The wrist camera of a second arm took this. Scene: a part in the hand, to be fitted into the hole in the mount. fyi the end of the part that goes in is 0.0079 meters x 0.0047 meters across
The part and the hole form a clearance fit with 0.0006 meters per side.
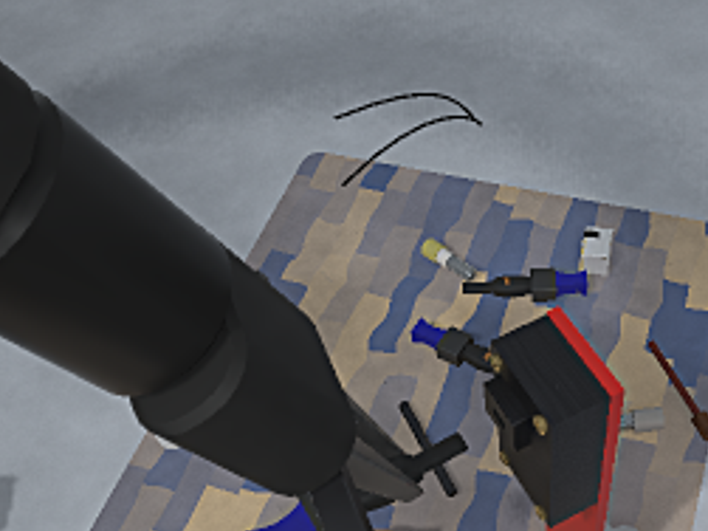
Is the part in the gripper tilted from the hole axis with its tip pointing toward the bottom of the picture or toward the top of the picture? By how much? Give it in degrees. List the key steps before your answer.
Tip at [462, 440]
50 mm back along its center line: [335, 510]
If it were straight, that would be at [332, 506]
The difference has a component of 5.1 px toward the bottom of the picture
At about 2.97 px/mm, that's 5.1 / 2.97 = 1.7 mm
Its rear end leans asin(1.7 / 50) = 2° that way, so its tip points toward the top of the picture
Final answer: Up, 2°

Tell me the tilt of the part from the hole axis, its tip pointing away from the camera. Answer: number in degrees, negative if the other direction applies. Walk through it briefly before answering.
If it were straight, the part would be seen about 79° from end-on
It's seen about 78° from end-on
Its rear end leans 79 - 78 = 1° nearer to the camera, so its tip points further from the camera
Final answer: 1
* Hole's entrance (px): [498, 418]
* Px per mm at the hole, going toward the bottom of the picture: 2.9
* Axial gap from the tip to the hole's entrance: 14.4 mm
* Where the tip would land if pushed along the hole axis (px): [498, 422]
